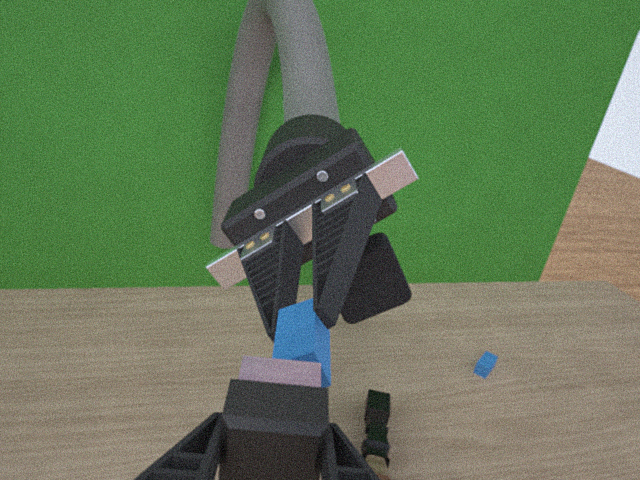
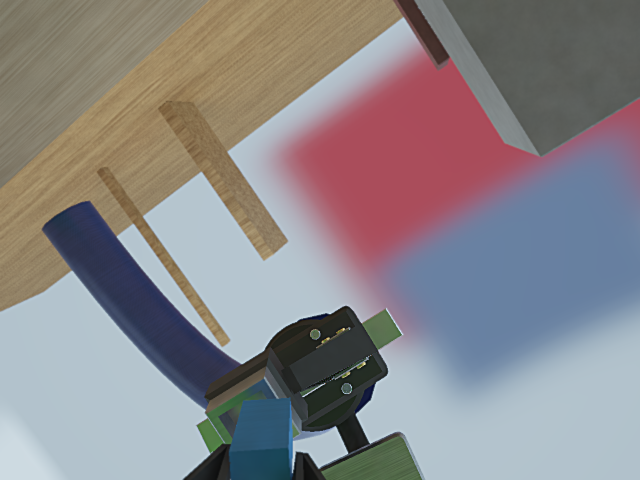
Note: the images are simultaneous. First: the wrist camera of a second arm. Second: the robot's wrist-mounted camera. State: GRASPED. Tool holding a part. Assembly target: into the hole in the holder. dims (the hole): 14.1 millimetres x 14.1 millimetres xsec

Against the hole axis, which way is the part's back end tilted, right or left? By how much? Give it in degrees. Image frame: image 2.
0°
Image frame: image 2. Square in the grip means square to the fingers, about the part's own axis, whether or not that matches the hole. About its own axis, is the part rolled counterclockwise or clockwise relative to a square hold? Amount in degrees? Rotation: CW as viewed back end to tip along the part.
Counterclockwise, 11°
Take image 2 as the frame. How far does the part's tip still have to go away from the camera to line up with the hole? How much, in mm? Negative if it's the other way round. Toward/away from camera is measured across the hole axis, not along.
4.0
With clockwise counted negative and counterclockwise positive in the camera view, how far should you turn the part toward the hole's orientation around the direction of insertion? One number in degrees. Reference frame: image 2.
+29°
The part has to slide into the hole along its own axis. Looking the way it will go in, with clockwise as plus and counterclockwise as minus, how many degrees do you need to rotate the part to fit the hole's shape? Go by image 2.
-29°
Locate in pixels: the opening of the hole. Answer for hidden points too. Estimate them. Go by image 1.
[279, 388]
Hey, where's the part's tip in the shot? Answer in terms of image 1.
[301, 375]
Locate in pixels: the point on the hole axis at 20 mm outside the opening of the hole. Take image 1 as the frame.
[284, 342]
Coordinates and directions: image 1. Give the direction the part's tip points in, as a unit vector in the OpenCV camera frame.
[0.00, 0.42, -0.91]
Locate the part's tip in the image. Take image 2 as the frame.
[268, 422]
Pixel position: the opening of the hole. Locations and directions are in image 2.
[253, 424]
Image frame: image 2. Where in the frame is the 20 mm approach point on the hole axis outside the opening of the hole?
[245, 460]
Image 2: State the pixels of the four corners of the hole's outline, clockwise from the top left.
[217, 416], [261, 390], [287, 431], [245, 457]
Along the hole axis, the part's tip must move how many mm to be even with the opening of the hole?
6.3 mm
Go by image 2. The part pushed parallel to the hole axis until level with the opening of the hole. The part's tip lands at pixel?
[269, 412]
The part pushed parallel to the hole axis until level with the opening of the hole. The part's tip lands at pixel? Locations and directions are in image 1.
[300, 391]
